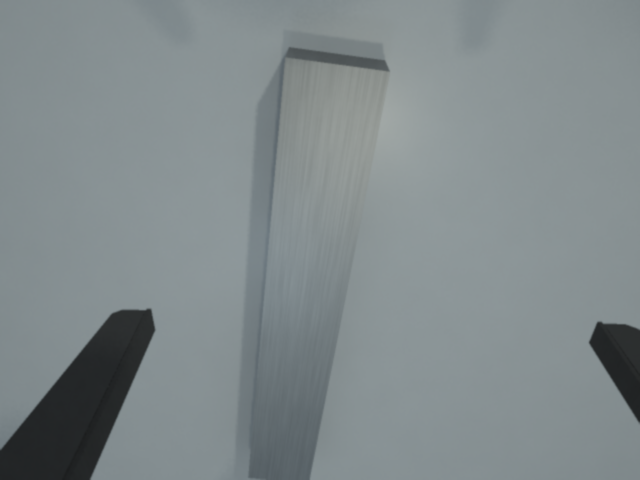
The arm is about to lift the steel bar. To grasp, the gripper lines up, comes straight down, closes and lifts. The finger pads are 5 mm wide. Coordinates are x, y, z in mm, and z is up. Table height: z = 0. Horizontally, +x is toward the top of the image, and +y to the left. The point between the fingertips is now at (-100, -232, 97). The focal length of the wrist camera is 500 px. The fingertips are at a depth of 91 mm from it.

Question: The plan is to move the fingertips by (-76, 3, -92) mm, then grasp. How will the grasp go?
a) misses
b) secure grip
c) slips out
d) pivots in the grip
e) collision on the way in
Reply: b
